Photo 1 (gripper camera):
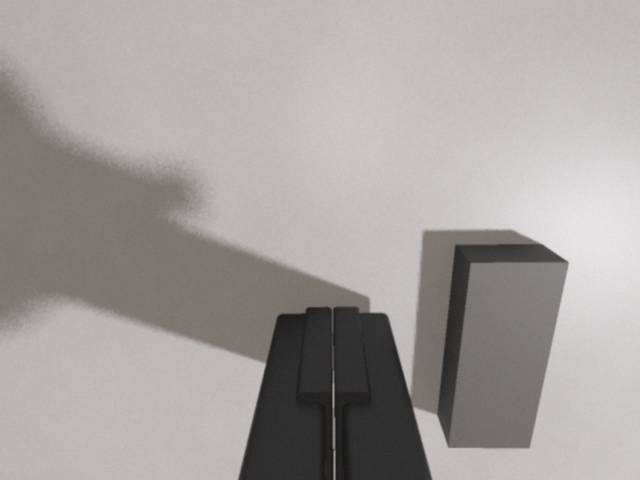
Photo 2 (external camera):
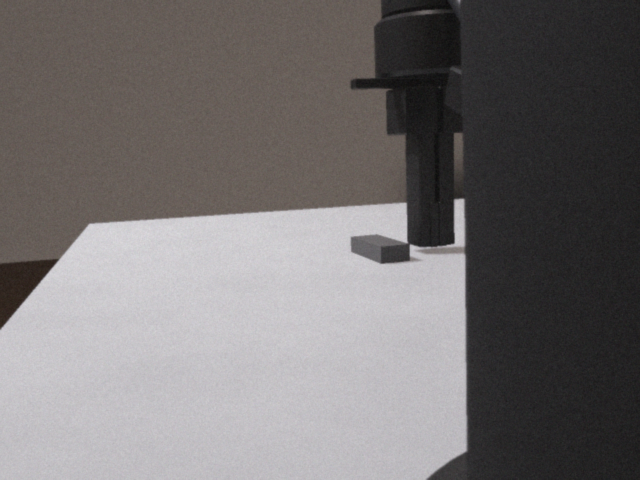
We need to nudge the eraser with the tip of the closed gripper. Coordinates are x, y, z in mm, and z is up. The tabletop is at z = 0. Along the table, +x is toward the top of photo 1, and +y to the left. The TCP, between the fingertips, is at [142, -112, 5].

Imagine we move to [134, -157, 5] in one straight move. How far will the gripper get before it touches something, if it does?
About 16 mm

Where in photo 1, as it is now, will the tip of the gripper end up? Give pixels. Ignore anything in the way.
[511, 379]
